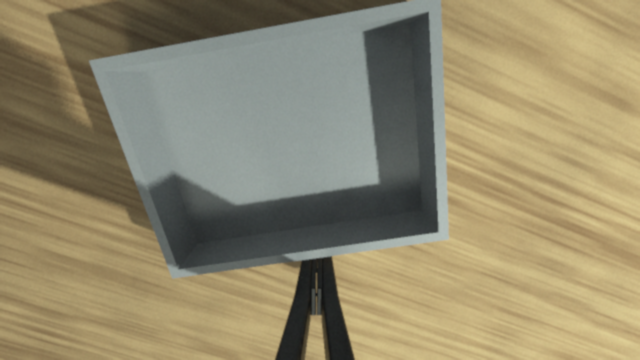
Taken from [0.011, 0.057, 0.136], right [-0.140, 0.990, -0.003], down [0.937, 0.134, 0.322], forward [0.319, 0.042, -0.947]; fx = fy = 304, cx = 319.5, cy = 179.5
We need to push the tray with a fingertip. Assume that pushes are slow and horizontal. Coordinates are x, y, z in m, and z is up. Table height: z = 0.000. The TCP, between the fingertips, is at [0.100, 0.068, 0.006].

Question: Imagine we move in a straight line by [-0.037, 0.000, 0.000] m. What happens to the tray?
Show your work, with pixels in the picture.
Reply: The push goes from [317, 266] to [329, 198].
In the picture, it goes mostly up.
The center of mass is at [290, 148].
The push's line passes right of the center of mass.
Pushing up, right of the center of mass, turns it counterclockwise.
Answer: It slides, and turns counterclockwise by about 10° (seen from above).
